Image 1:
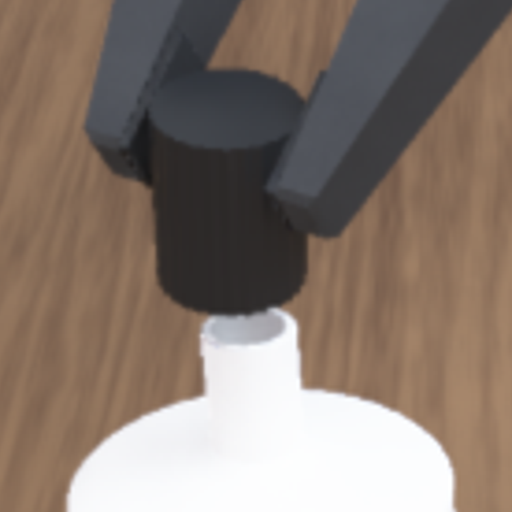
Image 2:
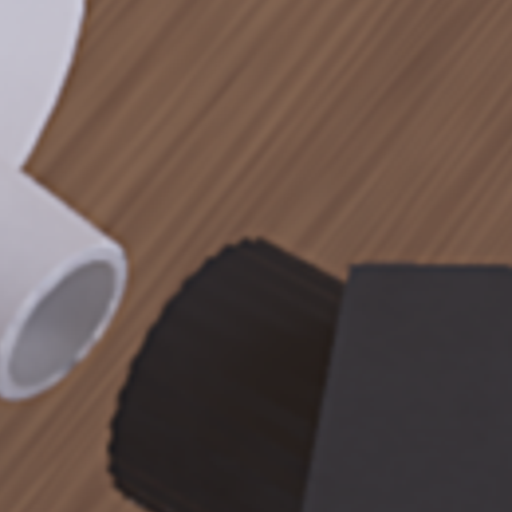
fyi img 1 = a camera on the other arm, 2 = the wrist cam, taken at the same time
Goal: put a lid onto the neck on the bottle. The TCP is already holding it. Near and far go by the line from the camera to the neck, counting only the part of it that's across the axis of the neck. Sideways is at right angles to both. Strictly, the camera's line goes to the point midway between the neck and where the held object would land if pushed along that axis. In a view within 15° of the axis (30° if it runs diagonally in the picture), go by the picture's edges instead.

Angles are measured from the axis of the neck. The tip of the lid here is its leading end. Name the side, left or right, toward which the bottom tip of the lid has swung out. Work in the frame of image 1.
left
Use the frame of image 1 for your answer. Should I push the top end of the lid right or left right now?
Left
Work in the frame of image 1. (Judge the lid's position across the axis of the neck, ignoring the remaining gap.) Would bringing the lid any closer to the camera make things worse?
Yes
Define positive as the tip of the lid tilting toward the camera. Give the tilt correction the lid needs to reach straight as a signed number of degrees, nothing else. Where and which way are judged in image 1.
7.6
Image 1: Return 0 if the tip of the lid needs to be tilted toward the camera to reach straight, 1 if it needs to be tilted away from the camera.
0
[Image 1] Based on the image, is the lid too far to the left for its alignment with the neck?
Yes
